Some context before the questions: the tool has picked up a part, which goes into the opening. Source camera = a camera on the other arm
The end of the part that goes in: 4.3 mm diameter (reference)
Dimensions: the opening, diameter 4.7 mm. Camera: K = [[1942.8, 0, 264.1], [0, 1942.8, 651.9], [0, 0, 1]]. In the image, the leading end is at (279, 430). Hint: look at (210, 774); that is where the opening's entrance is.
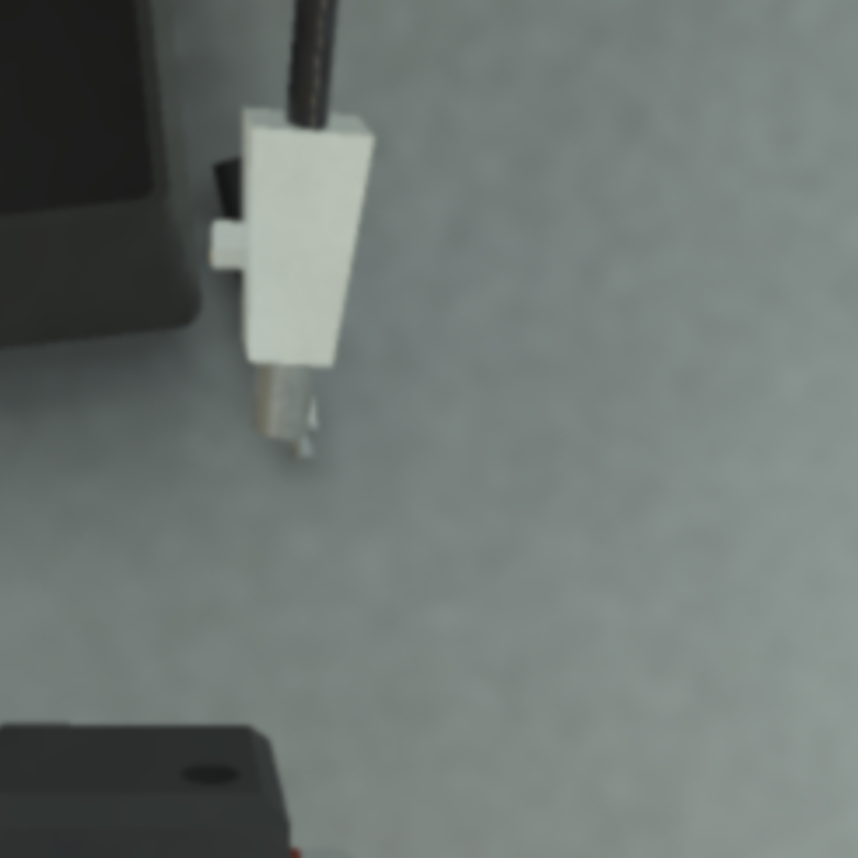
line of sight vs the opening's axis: 70.8°
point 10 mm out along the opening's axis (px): (212, 650)
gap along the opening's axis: 27.4 mm
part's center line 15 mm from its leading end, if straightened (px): (285, 220)
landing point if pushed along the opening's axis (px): (269, 785)
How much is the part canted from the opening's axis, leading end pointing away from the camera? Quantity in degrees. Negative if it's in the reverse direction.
7.0
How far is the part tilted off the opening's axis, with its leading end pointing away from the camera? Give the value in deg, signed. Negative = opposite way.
7.0
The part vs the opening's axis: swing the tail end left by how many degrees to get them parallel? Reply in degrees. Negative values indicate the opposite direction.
3.1
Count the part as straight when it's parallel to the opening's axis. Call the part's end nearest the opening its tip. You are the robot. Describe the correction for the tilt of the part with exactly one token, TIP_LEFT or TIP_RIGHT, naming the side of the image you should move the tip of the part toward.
TIP_RIGHT
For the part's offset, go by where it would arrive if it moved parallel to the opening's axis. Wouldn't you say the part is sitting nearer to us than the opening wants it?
Yes
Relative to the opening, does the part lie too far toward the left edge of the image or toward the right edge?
It lies too far toward the right edge.
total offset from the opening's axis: 5.1 mm
